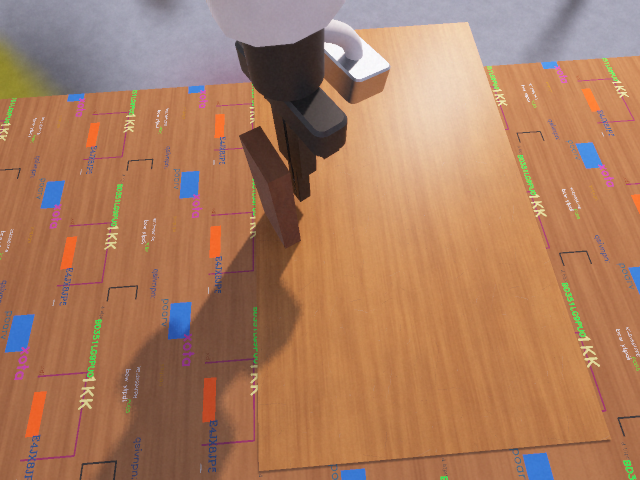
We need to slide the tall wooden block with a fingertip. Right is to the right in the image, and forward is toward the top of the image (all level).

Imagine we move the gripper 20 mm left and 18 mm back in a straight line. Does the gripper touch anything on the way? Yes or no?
Yes
